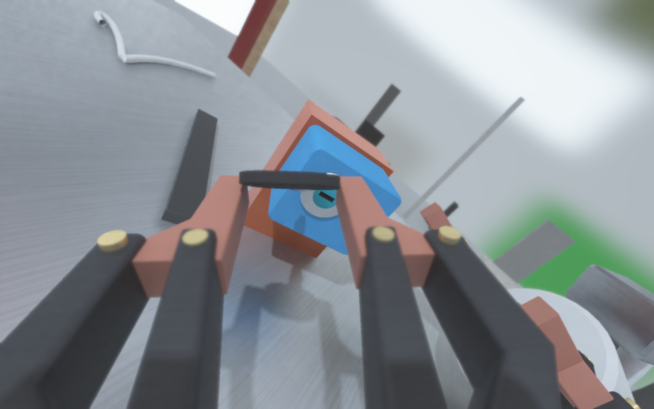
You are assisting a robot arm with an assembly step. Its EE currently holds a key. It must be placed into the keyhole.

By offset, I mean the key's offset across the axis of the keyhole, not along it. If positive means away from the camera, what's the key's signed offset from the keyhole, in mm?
-9.6 mm
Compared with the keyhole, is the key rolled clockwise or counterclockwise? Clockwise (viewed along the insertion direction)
Counterclockwise
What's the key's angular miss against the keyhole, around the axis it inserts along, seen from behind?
32 degrees counterclockwise
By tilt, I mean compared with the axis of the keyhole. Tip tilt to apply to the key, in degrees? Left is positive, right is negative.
+2°
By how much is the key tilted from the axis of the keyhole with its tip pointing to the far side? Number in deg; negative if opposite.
34
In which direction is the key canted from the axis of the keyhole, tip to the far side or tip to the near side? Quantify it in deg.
34° to the far side
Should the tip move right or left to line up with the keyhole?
Right
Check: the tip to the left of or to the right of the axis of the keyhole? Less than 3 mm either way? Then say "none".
Left
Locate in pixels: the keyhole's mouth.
(326, 196)
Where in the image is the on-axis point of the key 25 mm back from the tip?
(299, 186)
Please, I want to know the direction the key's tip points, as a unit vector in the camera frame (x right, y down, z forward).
[0.00, 0.00, 1.00]
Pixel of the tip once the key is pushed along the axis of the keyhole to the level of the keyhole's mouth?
(304, 182)
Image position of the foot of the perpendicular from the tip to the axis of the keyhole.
(328, 204)
